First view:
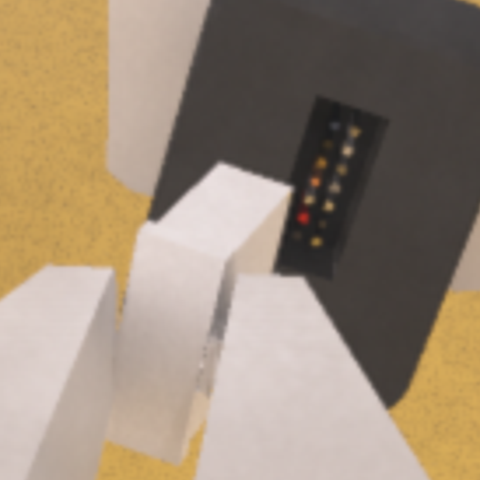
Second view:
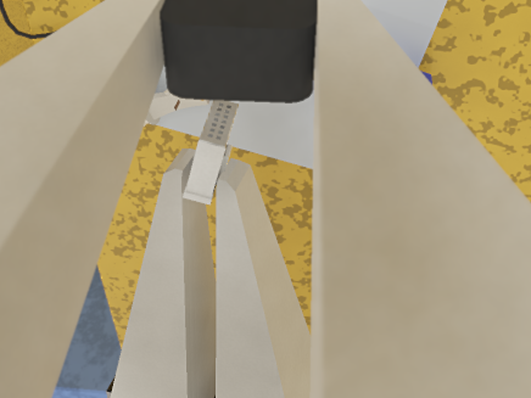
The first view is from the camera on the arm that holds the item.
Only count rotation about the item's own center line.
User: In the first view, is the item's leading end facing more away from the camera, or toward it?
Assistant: Away
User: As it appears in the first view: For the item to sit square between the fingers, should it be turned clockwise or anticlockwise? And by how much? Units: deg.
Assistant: 12° anticlockwise
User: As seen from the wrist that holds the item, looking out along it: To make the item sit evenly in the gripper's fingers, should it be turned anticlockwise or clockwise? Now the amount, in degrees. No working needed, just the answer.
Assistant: 12° anticlockwise
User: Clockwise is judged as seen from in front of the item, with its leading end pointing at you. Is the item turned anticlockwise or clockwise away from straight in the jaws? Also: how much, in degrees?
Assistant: 12° anticlockwise
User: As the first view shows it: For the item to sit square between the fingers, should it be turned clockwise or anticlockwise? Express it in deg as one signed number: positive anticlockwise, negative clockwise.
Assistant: +12
